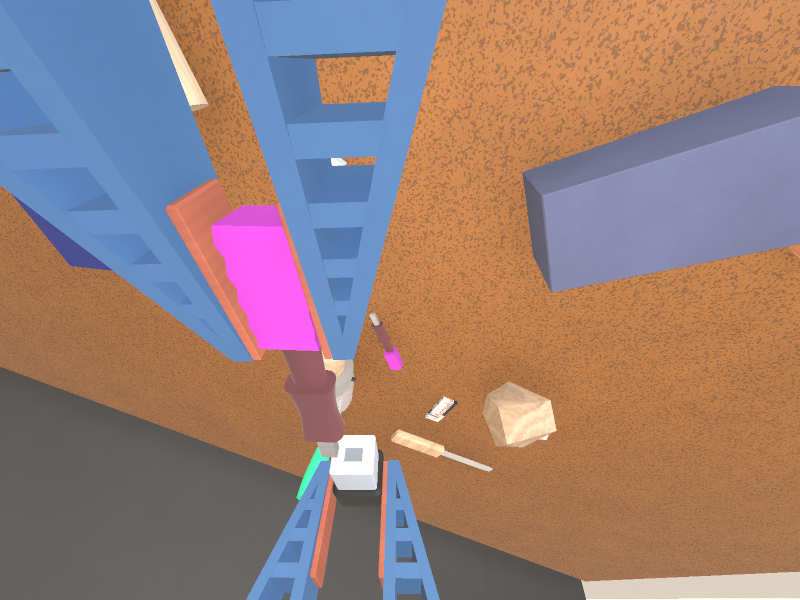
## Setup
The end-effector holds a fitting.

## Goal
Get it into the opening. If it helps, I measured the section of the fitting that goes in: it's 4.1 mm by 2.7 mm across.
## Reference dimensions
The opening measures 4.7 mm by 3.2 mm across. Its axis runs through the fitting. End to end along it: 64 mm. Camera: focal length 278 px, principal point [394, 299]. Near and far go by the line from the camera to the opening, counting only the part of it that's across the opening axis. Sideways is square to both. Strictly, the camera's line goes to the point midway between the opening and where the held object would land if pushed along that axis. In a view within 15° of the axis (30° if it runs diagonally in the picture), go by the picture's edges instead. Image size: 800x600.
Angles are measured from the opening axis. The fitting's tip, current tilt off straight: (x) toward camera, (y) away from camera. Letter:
x
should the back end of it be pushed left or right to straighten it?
left
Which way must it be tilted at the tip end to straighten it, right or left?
right
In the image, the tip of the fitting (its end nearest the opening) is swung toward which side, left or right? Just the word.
left
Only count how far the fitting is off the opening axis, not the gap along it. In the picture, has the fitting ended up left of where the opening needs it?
Yes
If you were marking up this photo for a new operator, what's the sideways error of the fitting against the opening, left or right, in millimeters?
Left, 5.2 mm
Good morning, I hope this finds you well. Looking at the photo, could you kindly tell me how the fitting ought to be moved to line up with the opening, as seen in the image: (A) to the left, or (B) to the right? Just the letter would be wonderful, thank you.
B
